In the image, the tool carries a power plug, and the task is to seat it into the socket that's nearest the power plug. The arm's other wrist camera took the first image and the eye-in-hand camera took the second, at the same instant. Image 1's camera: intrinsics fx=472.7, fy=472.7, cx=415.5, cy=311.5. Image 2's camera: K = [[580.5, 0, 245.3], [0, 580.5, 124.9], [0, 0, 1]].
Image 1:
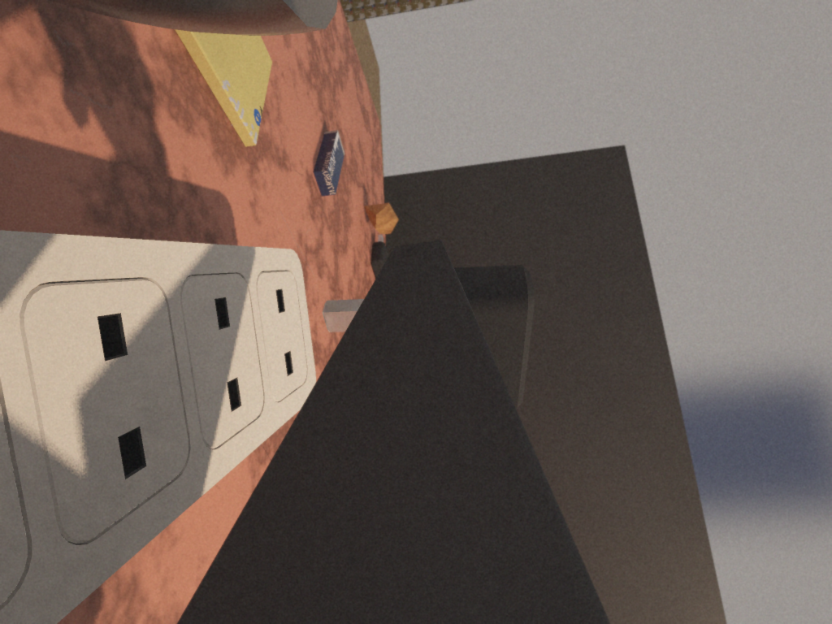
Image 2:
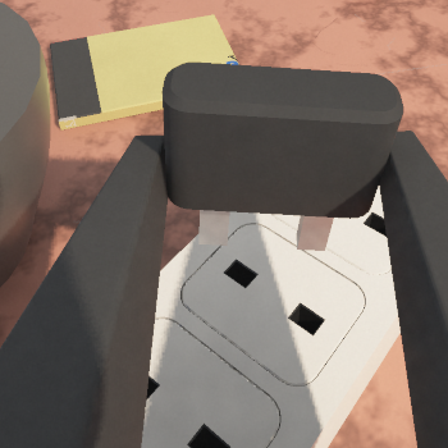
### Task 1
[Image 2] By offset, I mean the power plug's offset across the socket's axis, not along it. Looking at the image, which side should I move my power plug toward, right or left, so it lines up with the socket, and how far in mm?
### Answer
Right, 3 mm
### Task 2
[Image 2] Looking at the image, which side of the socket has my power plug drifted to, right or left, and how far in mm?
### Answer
Left, 3 mm
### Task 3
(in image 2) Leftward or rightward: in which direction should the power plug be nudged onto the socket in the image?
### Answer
Rightward
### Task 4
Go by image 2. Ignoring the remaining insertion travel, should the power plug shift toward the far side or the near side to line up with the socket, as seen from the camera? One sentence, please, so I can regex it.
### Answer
It should shift toward the far side.
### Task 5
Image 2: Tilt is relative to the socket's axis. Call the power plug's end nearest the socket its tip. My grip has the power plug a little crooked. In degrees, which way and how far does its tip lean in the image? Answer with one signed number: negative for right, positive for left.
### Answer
4°
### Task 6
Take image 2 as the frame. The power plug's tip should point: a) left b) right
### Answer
b
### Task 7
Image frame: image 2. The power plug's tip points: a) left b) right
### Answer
a
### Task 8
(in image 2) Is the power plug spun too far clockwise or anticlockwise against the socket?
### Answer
anticlockwise
